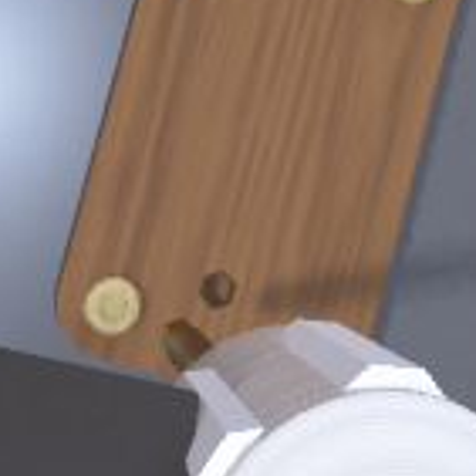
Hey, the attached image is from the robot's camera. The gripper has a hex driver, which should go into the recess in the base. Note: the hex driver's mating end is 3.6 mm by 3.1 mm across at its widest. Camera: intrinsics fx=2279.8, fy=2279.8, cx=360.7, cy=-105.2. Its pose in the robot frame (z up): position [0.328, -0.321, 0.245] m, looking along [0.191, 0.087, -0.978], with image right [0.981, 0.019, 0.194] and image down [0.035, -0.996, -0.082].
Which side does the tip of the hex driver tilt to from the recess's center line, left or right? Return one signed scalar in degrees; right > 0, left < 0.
3
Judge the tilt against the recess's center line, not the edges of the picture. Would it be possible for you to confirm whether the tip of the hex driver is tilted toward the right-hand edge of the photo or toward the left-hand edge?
It is tilted toward the right-hand edge.
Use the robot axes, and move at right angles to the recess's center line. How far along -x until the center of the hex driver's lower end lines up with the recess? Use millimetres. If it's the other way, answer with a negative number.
-7
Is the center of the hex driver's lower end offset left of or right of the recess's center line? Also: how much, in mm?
left, 7 mm
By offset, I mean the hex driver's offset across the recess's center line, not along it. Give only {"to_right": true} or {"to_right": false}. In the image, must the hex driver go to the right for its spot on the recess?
{"to_right": true}
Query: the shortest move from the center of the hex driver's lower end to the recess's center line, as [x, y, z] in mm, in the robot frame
[6.9, 2.1, 0.0]
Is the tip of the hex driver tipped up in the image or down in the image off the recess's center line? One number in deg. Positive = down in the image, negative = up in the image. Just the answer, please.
2
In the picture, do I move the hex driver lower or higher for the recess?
Move it higher in the picture.
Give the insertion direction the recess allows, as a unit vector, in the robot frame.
[0.00, 0.00, -1.00]
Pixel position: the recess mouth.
(218, 290)
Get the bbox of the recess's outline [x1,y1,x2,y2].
[200, 272, 235, 308]
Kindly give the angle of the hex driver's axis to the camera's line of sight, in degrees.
6°
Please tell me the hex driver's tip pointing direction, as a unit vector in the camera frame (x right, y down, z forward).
[-0.14, 0.11, 0.98]
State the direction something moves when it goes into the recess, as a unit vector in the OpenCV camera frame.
[-0.19, 0.08, 0.98]
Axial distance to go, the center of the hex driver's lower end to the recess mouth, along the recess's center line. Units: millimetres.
Unclear when looking along the axis: roughly 19 to 44 mm. A side view would settle it.
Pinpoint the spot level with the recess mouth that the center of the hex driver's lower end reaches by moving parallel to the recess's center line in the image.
(150, 310)
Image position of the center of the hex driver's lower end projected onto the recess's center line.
(254, 314)
